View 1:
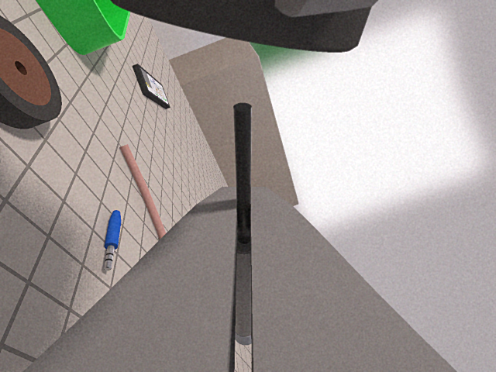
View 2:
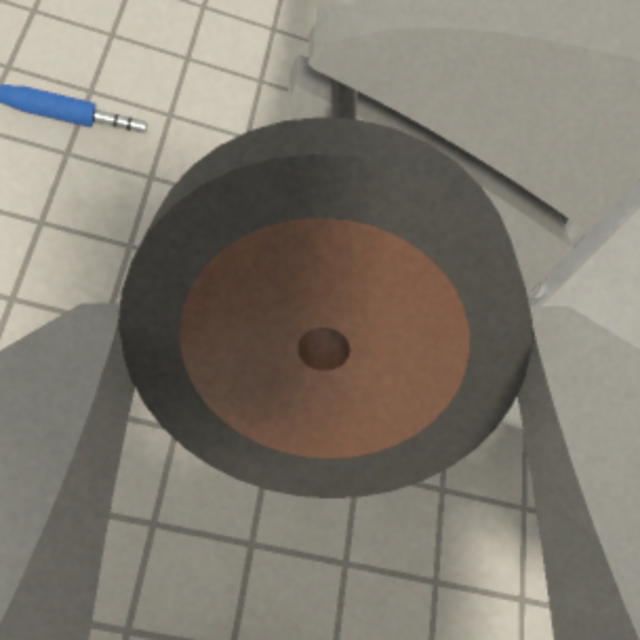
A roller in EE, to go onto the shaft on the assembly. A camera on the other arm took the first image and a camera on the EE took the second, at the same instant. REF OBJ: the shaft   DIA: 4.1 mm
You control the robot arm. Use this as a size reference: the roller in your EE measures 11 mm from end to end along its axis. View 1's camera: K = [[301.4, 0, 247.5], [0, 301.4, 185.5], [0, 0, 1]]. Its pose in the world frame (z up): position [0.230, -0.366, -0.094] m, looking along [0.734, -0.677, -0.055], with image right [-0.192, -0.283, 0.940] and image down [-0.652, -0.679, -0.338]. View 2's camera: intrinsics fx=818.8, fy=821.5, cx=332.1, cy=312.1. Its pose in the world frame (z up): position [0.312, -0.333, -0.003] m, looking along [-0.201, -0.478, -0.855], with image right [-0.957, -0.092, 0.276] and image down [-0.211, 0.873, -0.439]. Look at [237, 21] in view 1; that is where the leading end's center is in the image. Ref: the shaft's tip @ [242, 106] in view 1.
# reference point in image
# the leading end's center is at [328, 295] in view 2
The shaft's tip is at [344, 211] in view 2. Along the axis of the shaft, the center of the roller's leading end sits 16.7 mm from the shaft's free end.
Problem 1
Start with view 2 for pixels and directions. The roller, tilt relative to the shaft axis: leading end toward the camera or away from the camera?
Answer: away
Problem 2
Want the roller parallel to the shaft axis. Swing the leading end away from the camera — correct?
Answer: no
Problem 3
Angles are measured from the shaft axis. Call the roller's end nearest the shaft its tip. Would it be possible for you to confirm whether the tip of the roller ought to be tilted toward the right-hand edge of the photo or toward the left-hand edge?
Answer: It ought to be tilted toward the left-hand edge.
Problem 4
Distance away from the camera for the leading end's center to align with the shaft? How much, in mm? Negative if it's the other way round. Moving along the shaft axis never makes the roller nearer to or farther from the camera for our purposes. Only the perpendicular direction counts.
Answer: 0
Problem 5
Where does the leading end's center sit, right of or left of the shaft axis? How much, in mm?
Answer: left, 2 mm
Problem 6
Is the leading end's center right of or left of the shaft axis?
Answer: left
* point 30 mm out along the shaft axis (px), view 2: [344, 379]
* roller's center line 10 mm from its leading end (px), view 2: [324, 342]
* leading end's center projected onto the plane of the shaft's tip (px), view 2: [330, 210]
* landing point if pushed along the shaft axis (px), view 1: [239, 103]
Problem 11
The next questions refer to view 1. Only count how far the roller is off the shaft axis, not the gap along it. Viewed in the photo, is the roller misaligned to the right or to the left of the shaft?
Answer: Left
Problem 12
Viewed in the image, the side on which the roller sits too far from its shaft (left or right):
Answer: Left
